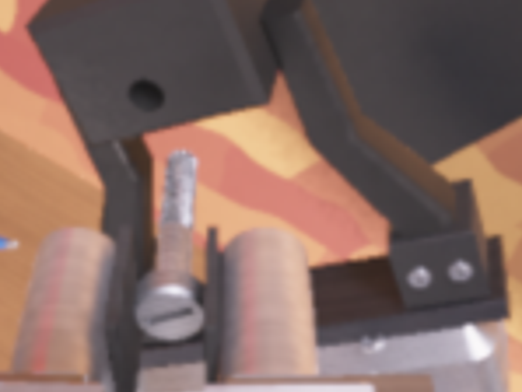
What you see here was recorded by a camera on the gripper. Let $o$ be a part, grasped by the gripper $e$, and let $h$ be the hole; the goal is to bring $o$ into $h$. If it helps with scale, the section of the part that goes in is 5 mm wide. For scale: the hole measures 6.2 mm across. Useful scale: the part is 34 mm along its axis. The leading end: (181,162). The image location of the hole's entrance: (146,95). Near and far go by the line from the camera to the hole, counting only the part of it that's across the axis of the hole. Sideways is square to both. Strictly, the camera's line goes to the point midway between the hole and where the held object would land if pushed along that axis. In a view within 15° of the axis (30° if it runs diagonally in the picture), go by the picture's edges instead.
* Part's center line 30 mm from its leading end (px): (171,297)
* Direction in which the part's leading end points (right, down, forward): [0.00, -0.65, 0.76]
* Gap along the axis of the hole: 7.6 mm
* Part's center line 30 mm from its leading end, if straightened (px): (131,295)
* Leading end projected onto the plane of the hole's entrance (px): (192,135)
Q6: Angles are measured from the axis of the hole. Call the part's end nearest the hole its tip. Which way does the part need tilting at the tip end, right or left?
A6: Right
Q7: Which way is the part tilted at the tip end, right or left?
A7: Left
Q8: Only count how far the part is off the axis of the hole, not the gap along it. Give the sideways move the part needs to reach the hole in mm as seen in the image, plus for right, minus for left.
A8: -9.4 mm
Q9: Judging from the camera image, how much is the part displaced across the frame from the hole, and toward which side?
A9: 9.4 mm toward the right
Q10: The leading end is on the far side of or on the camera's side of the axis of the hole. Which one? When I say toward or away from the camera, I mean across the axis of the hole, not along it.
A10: Far side
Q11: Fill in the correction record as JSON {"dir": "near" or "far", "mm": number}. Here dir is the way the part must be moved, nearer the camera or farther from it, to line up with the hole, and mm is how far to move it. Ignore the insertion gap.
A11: {"dir": "near", "mm": 3.6}
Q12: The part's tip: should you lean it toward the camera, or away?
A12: toward
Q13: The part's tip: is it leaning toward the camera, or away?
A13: away
